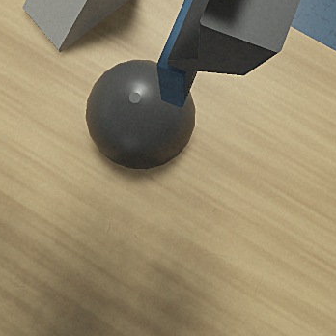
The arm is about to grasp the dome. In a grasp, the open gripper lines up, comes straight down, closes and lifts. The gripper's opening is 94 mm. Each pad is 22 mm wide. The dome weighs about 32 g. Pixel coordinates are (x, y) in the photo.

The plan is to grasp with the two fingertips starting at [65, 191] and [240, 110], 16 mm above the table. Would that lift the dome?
No.
